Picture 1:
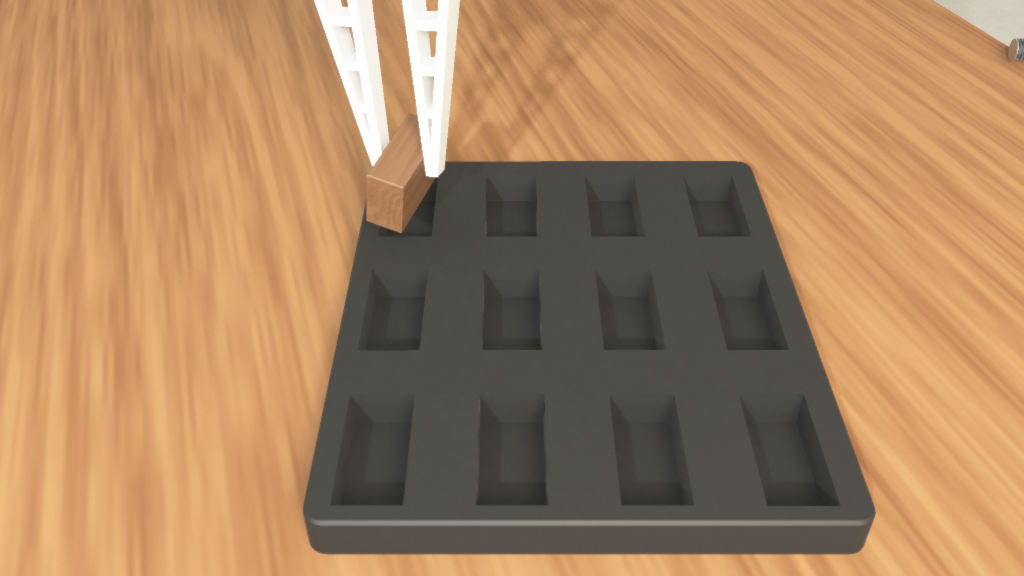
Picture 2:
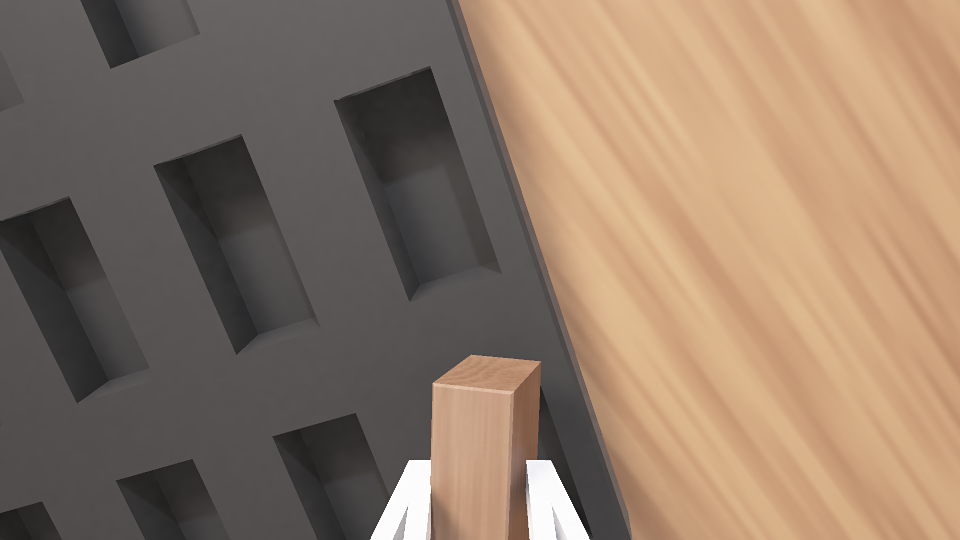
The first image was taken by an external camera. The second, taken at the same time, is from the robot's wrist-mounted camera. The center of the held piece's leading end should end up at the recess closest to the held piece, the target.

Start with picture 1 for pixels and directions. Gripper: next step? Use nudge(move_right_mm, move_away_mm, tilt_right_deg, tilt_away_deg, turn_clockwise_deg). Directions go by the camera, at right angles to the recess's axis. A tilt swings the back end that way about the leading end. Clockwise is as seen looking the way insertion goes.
nudge(1.8, 10.1, -5, 13, -19)
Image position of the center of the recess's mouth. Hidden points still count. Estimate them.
[409, 204]
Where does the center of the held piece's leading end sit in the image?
[404, 195]
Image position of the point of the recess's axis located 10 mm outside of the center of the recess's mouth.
[407, 183]
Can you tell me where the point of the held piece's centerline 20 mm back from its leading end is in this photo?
[406, 158]
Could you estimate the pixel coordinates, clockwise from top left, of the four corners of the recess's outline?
[389, 174], [438, 174], [431, 236], [378, 236]
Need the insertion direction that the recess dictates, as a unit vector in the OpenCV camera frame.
[0.00, 0.78, 0.63]
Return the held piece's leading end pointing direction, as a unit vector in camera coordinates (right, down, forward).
[-0.12, 0.63, 0.77]
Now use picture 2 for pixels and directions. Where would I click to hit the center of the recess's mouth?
[519, 464]
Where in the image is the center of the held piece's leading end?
[502, 448]
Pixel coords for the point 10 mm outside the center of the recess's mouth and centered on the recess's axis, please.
[516, 488]
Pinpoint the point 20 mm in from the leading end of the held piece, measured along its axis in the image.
[476, 483]
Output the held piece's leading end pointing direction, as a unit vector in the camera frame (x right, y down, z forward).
[0.27, -0.10, 0.96]
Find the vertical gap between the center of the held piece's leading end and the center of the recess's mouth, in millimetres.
11.3 mm
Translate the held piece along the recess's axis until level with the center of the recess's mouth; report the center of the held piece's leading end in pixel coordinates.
[506, 423]
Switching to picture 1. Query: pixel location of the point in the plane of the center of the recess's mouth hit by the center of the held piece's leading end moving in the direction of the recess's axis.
[406, 218]
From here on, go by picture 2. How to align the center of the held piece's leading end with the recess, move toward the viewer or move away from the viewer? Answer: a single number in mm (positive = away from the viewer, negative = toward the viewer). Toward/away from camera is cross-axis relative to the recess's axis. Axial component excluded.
9.6
